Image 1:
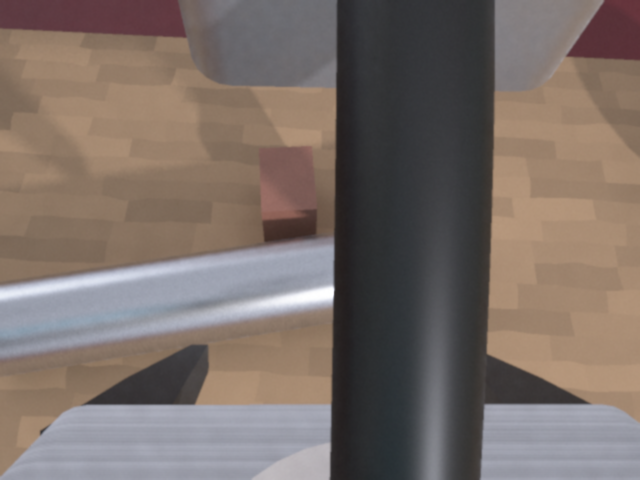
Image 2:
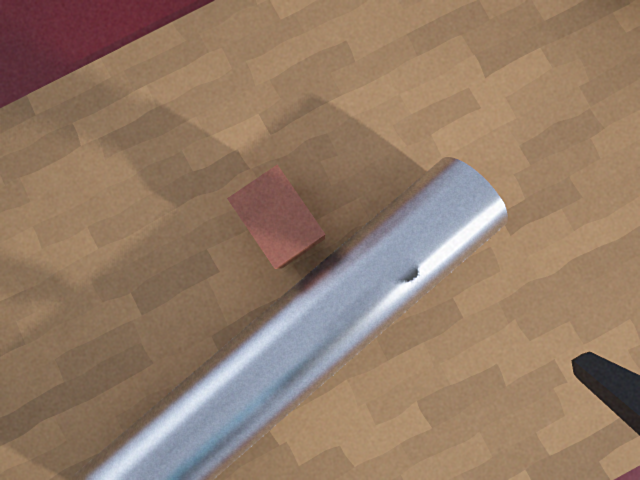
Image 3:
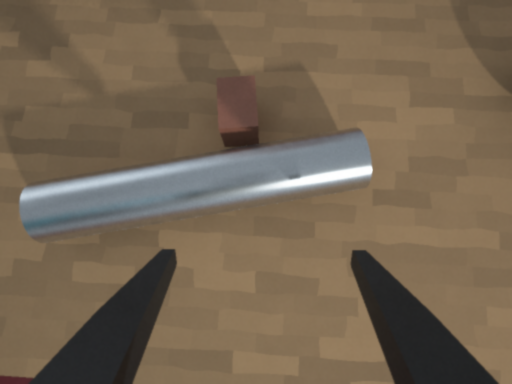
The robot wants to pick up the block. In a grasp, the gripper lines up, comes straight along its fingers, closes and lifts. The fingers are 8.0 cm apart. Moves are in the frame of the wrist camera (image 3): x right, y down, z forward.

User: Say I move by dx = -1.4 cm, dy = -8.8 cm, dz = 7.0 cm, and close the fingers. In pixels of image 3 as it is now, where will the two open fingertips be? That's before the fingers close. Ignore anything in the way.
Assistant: [179, 104] and [299, 103]

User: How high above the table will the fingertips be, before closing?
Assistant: 1.1 cm

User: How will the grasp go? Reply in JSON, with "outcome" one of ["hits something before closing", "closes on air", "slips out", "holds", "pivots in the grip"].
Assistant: {"outcome": "holds"}

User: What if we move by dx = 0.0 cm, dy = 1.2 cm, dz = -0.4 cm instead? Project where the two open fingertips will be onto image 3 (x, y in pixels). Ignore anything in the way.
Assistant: [174, 284] and [353, 285]

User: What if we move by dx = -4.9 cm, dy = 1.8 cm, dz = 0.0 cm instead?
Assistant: [69, 296] and [243, 297]

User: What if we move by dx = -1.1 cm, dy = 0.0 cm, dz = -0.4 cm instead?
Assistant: [148, 257] and [327, 258]

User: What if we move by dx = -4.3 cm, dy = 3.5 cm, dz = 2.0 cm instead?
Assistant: [103, 316] and [257, 317]
